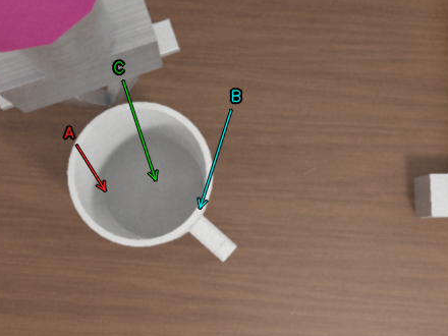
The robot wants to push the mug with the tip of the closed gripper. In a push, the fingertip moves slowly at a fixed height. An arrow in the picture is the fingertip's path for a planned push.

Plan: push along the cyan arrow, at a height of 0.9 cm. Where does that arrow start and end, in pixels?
From [231, 110] to [200, 207]

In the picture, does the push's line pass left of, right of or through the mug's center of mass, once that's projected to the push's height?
Right of it

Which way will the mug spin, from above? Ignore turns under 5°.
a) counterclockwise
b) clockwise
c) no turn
b
